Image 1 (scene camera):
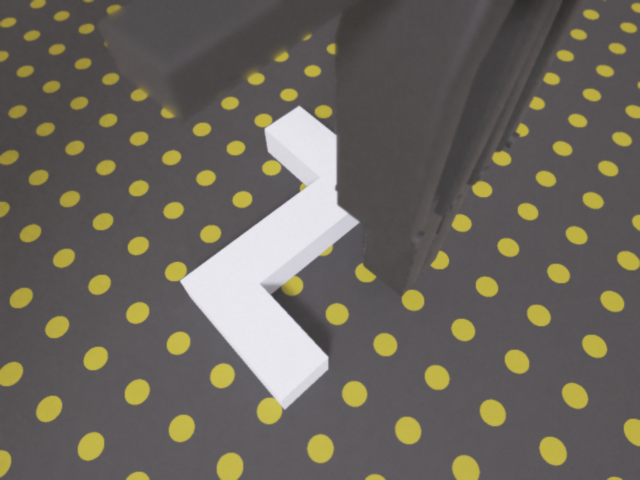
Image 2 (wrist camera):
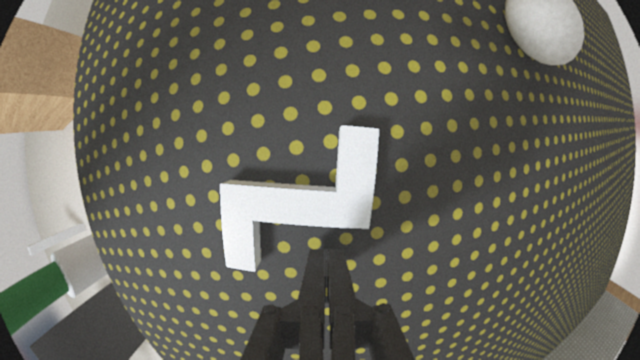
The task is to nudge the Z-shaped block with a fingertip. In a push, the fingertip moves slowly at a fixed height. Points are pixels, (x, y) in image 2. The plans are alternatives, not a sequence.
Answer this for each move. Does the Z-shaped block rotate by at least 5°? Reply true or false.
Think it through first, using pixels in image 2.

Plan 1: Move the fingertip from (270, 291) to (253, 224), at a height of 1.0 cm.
Center of mass: (294, 203)
Looking along the push, its line passes 2.7 cm left of the center of mass.
Pushing on the left turns it clockwise.
Answer: true

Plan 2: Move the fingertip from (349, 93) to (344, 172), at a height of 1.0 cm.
Center of mass: (294, 203)
Looking along the push, its line passes 2.7 cm left of the center of mass.
Pushing on the left turns it clockwise.
Answer: true
